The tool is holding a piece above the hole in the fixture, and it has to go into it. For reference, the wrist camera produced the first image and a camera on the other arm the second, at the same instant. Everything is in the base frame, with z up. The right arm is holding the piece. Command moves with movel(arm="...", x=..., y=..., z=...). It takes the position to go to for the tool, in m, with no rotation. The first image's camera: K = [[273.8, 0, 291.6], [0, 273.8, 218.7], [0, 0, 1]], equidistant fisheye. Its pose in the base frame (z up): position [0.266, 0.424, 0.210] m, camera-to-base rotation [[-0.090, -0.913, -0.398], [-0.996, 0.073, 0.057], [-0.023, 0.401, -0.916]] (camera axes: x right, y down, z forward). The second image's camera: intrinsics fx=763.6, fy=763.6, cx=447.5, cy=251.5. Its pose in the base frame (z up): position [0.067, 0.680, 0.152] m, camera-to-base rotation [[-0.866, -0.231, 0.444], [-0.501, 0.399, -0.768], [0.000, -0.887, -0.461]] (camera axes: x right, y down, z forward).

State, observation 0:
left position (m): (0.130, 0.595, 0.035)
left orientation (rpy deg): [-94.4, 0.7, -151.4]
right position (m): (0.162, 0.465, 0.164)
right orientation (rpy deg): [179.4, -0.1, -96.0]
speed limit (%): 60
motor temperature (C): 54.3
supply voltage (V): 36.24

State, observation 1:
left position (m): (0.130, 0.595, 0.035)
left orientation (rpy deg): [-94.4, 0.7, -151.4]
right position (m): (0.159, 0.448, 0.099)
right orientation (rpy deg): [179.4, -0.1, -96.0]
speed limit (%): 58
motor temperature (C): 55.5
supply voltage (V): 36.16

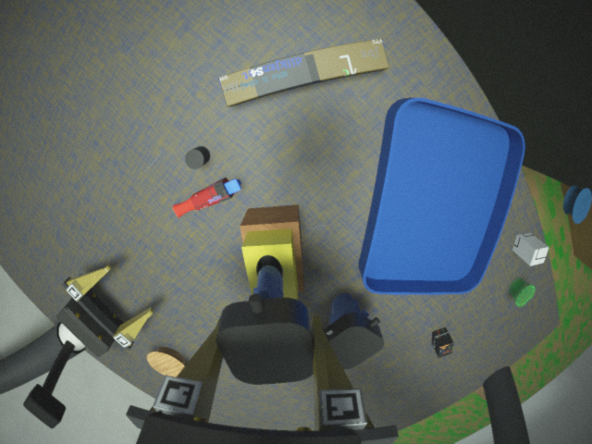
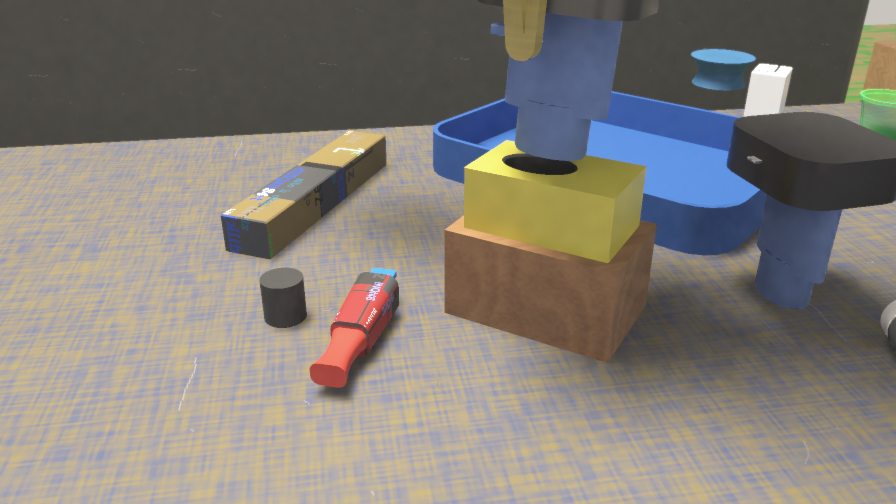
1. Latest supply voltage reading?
36.16 V
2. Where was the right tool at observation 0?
(0.162, 0.465, 0.164)
